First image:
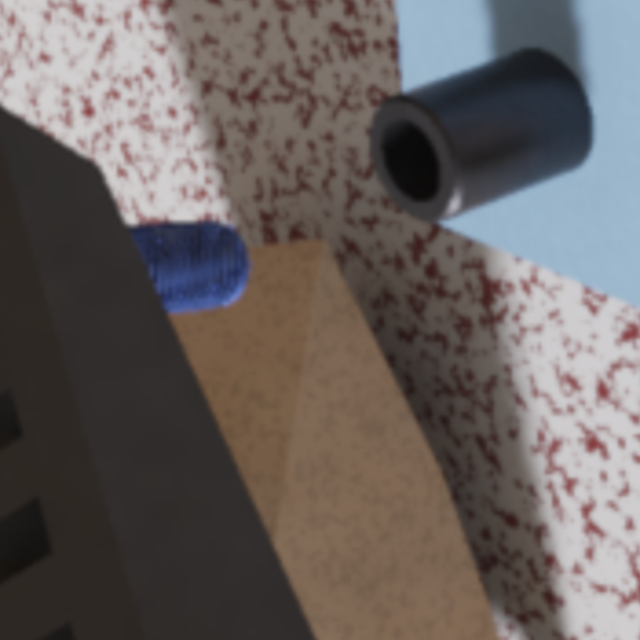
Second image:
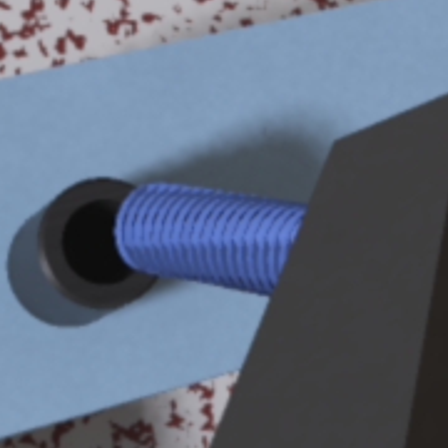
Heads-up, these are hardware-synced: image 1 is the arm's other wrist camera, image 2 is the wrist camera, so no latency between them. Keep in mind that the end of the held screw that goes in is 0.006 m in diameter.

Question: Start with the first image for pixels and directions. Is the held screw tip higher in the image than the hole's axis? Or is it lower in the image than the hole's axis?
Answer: lower

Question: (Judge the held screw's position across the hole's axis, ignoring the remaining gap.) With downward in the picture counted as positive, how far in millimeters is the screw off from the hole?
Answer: +2 mm

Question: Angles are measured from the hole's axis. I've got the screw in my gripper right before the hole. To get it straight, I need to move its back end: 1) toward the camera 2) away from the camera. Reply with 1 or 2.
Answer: 2

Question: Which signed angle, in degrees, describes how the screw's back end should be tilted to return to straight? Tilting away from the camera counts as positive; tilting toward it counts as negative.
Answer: +28°

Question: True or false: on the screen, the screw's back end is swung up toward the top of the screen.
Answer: True

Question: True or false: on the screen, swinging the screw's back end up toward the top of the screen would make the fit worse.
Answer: True

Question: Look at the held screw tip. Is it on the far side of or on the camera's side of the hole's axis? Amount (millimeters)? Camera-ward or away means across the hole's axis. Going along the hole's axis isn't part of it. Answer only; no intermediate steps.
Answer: 0 mm
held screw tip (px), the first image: (214, 263)
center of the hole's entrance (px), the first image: (410, 160)
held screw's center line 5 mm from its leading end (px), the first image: (173, 266)
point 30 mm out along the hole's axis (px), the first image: (63, 290)
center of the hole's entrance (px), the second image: (104, 241)
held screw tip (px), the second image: (150, 226)
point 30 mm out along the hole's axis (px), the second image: (209, 173)
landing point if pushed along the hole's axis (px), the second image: (91, 263)
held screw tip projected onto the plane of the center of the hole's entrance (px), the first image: (424, 182)

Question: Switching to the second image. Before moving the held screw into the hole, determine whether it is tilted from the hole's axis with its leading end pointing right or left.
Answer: left

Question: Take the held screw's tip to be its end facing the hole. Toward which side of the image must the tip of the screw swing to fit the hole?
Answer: Right

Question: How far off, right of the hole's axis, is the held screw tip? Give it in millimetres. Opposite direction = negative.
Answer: -1

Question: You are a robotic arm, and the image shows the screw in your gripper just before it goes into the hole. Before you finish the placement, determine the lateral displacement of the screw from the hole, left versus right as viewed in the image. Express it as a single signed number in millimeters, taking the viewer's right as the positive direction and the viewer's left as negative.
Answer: -1 mm
